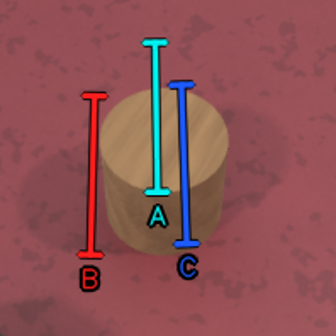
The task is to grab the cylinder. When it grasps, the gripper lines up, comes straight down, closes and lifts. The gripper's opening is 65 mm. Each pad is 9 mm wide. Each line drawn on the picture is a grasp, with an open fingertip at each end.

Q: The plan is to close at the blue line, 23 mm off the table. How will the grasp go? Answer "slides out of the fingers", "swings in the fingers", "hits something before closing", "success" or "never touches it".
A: success
